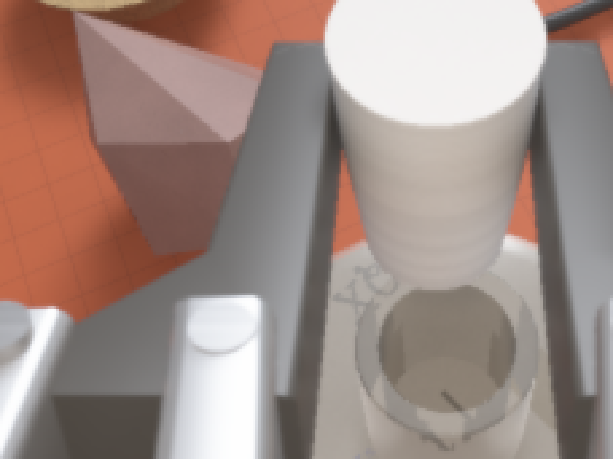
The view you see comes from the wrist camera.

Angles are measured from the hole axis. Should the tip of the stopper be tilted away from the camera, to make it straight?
Yes

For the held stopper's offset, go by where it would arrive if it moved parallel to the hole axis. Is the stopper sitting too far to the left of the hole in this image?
Yes
